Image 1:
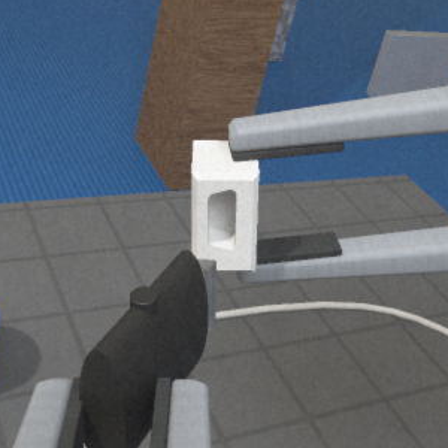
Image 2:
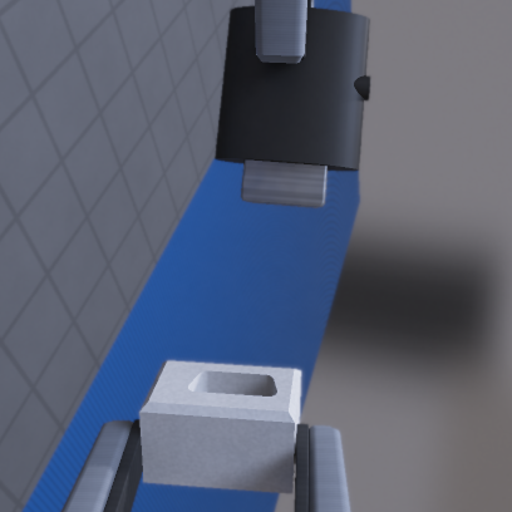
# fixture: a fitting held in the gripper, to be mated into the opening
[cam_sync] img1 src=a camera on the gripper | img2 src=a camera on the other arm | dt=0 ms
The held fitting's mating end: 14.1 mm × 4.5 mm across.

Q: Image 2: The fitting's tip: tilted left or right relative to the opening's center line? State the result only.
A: left
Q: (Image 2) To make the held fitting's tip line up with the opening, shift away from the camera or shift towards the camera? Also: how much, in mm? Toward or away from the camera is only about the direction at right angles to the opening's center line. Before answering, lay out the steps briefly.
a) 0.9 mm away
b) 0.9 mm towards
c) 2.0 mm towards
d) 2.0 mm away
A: Image 2: tip at x=282, y=204, opening at x=234, y=383
Image 1: tip at x=205, y=288, opening at x=221, y=220
Let g be the gap along the axis, d the offset away from image 2's camera, and s the offset to the right in image 2
s ≈ 8.2 mm
In image 2 it looks 28.4 mm out along the axis: 0.82 g + 0.58 d - 0.02 s = 28.4
In image 1 it looks -3.0 mm across the axis (right is positive): -0.99 d - 0.12 s = -3.0
Solving: g = 33.4 mm, d = 2.0 mm
Answer: c
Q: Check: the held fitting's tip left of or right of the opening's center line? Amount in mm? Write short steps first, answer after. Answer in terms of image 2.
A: Tip at x=282, y=204, opening at x=234, y=383
Gap along the axis ≈ 33.5 mm
Pushed straight in, it lands at x=279, y=375
Its miss has a component of 45.2 px right
Scale that way ≈ 5.5 px/mm
Offset = 45.2 / 5.5 = 8.2 mm
Answer: 8.2 mm right
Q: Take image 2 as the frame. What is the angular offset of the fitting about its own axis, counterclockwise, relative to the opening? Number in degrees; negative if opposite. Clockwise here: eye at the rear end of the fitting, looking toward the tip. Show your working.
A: Across its tip, its midline runs from x=244, y=201 to x=321, y=207
Matched to the opening, that would run from x=244, y=201 to x=321, y=207
So it's rolled about 0°
Answer: 0
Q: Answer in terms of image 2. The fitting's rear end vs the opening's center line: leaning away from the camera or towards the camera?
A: away
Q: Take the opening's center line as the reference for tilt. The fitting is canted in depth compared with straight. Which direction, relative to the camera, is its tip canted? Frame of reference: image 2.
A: Toward the camera
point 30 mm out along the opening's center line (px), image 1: x=222, y=310
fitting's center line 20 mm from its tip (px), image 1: x=149, y=359
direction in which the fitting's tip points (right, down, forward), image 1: [0.42, -0.34, 0.84]
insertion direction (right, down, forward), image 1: [0.00, -0.41, 0.91]
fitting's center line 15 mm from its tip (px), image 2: x=290, y=117
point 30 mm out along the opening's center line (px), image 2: x=233, y=228
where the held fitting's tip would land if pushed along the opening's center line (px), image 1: x=208, y=189
